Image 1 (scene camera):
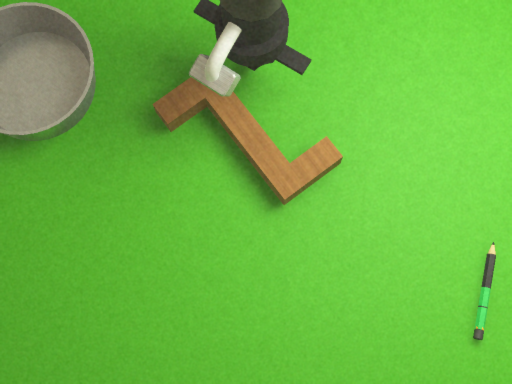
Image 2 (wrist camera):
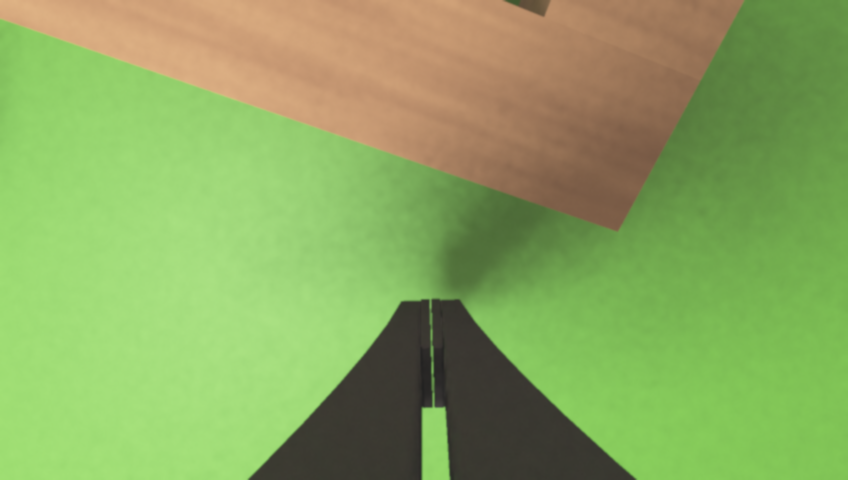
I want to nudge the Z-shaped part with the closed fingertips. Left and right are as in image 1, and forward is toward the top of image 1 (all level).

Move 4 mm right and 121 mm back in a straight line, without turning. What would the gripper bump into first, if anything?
The Z-shaped part
